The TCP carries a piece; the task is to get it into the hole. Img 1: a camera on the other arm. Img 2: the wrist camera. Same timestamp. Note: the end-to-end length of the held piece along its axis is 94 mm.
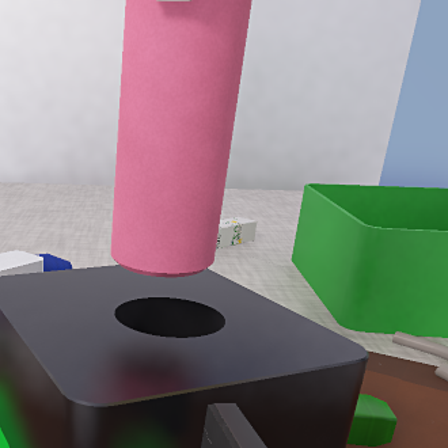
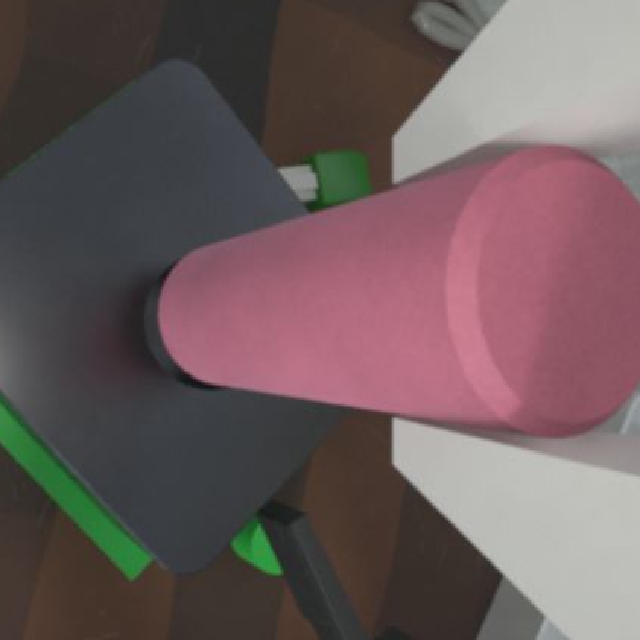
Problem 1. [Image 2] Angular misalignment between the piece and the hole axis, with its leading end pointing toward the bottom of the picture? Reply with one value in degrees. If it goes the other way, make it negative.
-3

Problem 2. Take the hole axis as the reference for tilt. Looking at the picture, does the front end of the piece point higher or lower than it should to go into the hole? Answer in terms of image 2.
higher

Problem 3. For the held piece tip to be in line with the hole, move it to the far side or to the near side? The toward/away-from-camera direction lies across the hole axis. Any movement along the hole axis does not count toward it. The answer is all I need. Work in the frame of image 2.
Far side

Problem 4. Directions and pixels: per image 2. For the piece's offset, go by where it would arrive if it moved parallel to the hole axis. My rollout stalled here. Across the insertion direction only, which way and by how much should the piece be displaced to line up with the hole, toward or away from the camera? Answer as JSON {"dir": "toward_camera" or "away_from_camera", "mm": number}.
{"dir": "away_from_camera", "mm": 3.9}

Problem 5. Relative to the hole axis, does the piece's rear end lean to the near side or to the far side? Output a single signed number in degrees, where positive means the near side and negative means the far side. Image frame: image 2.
-1

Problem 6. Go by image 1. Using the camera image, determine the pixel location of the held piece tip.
(161, 261)

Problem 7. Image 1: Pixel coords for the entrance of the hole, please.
(169, 315)

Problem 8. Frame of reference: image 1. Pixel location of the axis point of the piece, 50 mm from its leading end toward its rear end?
(179, 84)

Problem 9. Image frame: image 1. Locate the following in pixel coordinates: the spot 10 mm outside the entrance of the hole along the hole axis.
(171, 285)

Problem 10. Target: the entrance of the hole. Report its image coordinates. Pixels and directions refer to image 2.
(211, 321)

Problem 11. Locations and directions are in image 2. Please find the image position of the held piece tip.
(221, 314)

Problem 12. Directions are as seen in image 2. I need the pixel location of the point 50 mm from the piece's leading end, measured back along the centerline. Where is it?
(344, 306)

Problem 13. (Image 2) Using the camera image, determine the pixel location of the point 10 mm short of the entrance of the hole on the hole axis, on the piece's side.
(226, 318)

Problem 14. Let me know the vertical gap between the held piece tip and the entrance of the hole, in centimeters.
1.72 cm

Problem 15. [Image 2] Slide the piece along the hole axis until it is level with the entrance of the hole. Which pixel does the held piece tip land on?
(196, 319)

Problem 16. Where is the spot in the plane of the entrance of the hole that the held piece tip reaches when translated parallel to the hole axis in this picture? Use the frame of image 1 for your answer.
(156, 313)

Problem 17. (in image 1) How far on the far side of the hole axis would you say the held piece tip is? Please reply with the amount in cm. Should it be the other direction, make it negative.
0.10

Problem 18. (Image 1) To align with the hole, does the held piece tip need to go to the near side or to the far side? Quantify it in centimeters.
Near side, 0.10 cm
